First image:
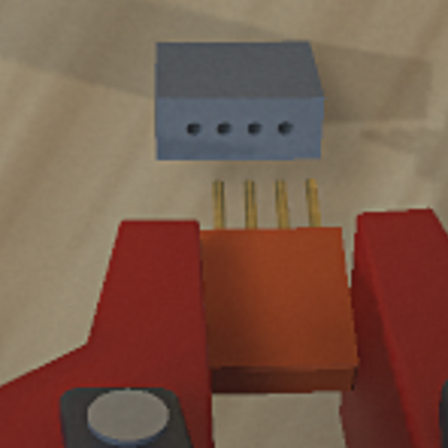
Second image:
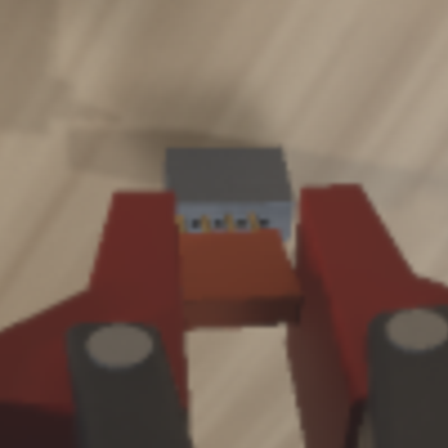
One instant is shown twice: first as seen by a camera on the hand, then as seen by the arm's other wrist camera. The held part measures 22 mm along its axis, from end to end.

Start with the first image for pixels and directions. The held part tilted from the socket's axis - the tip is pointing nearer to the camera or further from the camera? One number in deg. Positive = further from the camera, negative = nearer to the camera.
-13
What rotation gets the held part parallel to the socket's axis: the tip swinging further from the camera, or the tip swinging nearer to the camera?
further
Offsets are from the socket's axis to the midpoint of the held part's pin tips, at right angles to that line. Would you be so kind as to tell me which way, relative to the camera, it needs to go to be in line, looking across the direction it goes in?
Toward the camera
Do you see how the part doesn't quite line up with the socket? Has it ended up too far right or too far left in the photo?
It's ended up too far right.
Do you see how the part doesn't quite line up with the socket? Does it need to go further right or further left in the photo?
It needs to go further left.
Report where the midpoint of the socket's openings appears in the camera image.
(240, 130)
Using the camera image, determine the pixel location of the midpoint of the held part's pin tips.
(264, 183)
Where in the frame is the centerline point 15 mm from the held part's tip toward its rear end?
(274, 316)
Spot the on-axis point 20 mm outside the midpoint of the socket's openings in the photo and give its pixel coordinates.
(258, 260)
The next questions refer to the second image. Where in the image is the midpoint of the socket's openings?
(230, 224)
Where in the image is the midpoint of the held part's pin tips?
(216, 217)
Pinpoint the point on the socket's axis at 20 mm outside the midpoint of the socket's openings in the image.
(245, 345)
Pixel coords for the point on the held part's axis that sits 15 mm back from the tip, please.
(232, 281)
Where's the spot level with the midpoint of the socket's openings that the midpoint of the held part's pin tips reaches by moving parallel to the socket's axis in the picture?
(214, 200)
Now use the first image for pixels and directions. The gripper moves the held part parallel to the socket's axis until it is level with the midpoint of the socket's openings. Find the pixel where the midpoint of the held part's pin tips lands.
(261, 164)
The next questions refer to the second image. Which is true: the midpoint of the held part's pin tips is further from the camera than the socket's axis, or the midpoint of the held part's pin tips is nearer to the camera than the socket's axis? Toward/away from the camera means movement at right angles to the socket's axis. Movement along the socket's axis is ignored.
nearer
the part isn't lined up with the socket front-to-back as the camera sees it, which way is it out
forward, toward the camera
